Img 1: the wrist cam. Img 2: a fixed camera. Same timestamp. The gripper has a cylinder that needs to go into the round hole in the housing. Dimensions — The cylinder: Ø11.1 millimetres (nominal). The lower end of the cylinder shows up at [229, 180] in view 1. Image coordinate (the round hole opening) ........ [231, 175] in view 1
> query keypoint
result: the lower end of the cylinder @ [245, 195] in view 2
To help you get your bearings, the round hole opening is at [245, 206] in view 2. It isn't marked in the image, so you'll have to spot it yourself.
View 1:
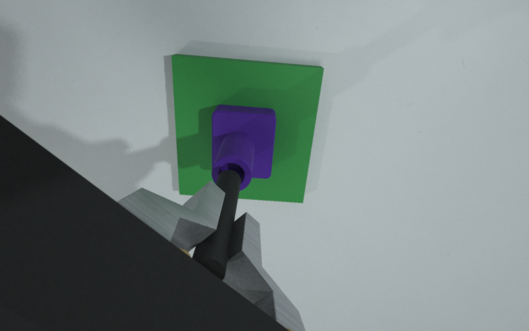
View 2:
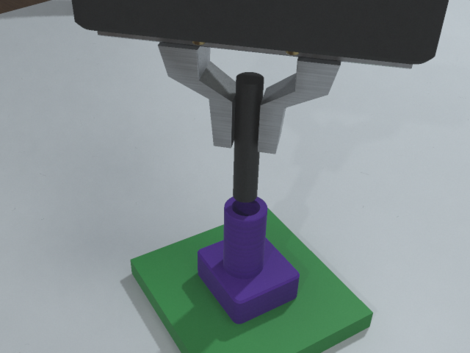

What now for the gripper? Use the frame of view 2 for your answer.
It's lined up and straight, so guide it straight in.
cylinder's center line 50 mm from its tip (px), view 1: [211, 252]
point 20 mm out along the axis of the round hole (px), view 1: [226, 195]
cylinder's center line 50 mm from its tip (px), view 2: [249, 97]
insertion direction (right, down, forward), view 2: [-0.02, 0.81, 0.59]
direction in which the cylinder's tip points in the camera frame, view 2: [-0.02, 0.81, 0.59]
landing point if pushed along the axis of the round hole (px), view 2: [244, 206]
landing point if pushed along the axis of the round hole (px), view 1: [230, 173]

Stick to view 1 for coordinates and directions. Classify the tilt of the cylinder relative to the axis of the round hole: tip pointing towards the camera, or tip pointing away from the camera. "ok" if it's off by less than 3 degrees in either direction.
ok

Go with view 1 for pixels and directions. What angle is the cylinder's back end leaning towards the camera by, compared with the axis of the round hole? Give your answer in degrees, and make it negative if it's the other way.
0.0
